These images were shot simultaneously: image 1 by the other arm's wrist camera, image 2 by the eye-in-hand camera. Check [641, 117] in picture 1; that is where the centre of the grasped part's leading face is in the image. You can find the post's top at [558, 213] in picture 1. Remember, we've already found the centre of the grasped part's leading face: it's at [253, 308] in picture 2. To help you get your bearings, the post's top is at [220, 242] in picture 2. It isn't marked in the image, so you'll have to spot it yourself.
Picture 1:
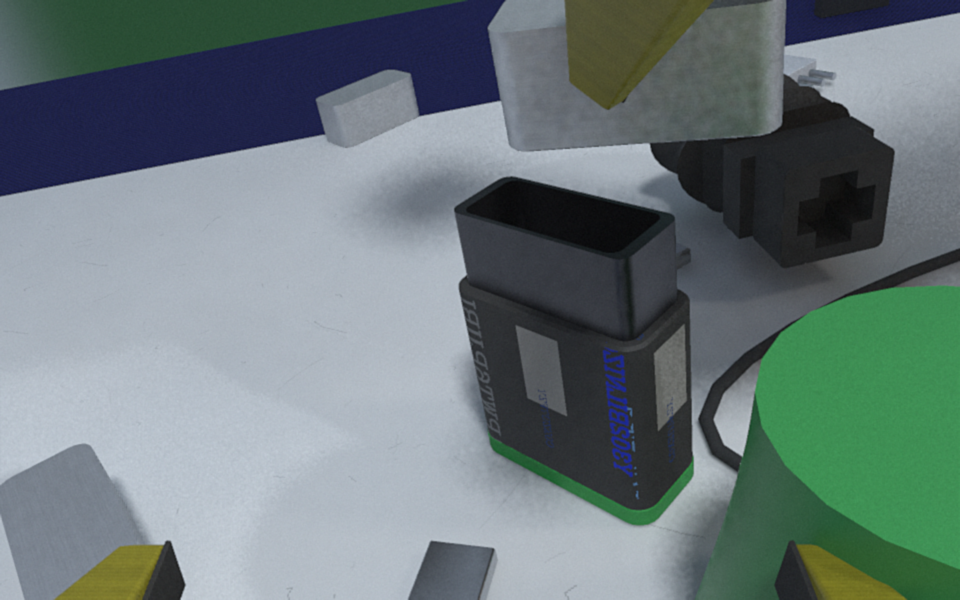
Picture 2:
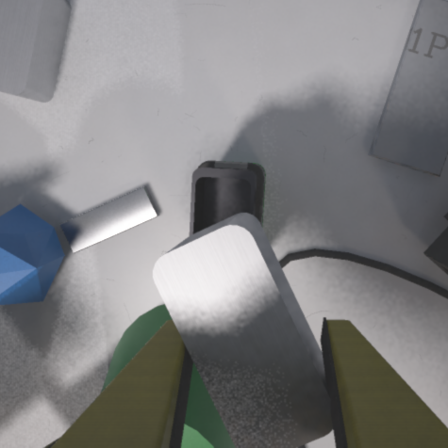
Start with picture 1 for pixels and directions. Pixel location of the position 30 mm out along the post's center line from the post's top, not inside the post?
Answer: [539, 53]
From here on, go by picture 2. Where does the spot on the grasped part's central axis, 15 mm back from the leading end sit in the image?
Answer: [247, 333]
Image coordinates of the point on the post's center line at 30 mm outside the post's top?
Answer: [202, 270]
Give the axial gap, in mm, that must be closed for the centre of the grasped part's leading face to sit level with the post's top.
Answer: 16 mm
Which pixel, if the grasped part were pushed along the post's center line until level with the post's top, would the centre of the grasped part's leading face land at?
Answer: [255, 288]
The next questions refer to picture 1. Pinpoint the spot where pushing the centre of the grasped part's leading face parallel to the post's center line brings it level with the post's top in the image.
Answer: [645, 201]
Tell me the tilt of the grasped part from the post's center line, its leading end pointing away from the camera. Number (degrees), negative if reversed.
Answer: 2
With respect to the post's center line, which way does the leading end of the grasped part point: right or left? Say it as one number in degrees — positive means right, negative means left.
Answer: 1
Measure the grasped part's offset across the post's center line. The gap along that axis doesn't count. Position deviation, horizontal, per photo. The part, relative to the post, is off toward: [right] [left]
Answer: Right
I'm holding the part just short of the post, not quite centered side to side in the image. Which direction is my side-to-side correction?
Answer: Leftward.
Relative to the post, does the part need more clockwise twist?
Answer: Yes.
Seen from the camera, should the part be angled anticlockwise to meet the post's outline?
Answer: No
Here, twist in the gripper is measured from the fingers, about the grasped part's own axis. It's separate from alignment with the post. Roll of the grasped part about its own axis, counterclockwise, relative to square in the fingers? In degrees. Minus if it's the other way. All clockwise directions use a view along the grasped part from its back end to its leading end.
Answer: 25
